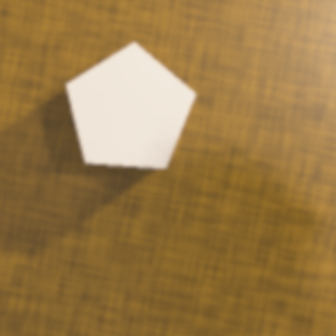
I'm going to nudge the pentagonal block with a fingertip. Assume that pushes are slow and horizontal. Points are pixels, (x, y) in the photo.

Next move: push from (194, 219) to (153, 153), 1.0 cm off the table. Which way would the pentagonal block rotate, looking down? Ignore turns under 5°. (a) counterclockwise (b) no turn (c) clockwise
b
